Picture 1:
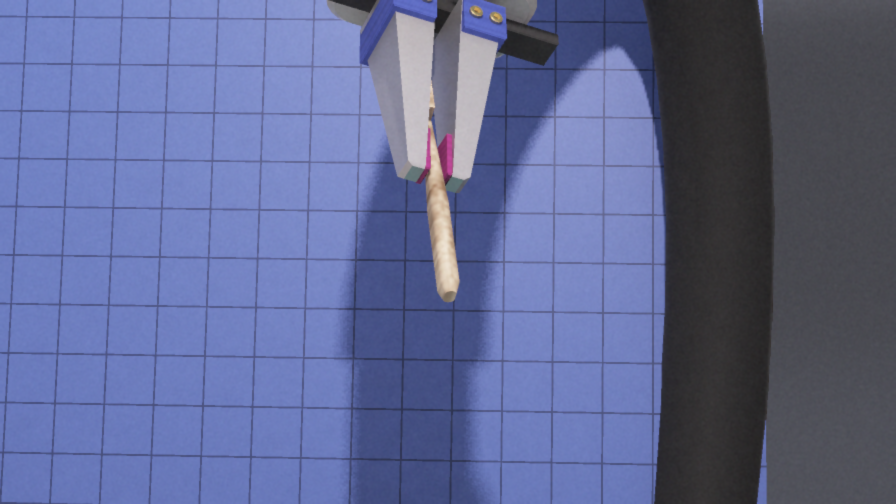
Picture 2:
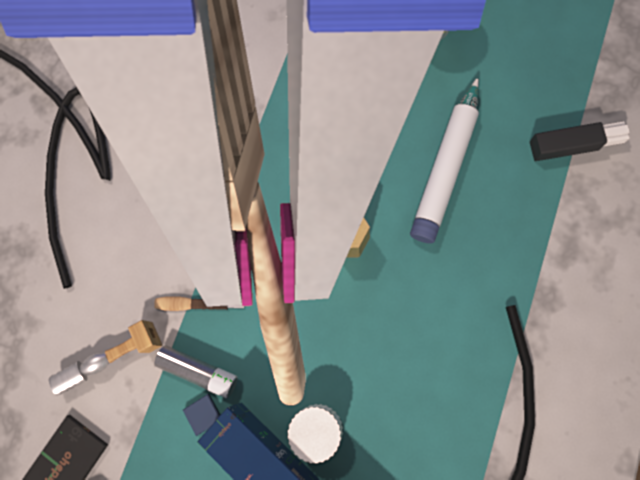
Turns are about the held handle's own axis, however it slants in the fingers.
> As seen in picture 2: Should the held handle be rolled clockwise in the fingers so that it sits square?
No

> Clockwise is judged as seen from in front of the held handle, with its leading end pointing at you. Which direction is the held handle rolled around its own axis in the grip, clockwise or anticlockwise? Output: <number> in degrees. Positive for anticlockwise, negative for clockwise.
12

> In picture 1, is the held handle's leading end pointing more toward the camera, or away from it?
Toward

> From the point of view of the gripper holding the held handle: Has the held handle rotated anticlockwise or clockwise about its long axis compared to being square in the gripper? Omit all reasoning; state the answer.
Clockwise
